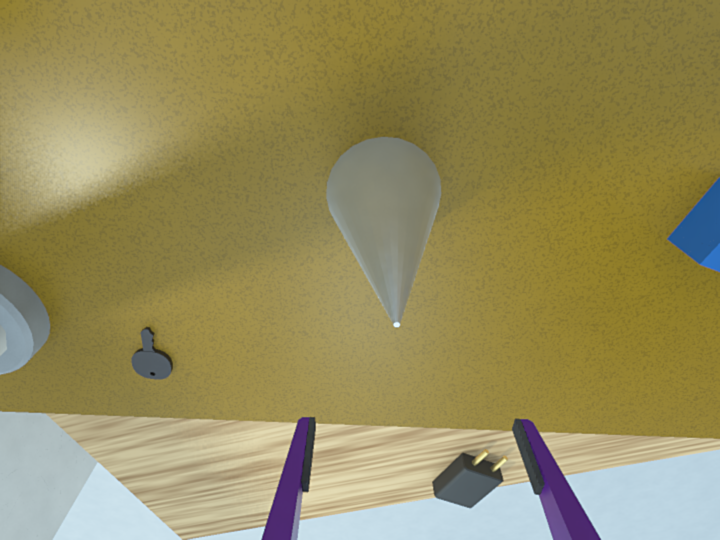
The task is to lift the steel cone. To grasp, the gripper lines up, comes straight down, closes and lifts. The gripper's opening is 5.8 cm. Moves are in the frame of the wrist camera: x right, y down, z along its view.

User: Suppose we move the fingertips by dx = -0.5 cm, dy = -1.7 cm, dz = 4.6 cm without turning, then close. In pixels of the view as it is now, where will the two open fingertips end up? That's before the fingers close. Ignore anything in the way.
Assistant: [315, 338] and [459, 339]

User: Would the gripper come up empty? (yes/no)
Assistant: yes

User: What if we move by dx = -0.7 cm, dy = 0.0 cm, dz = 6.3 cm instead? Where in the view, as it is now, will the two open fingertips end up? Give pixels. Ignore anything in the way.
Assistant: [314, 370] and [444, 371]

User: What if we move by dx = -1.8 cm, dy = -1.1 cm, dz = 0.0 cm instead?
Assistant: [254, 383] and [450, 384]

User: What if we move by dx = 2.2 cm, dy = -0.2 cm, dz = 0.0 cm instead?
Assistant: [391, 413] and [588, 415]

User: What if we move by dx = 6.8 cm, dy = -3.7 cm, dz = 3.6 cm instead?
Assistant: [505, 291] and [658, 292]
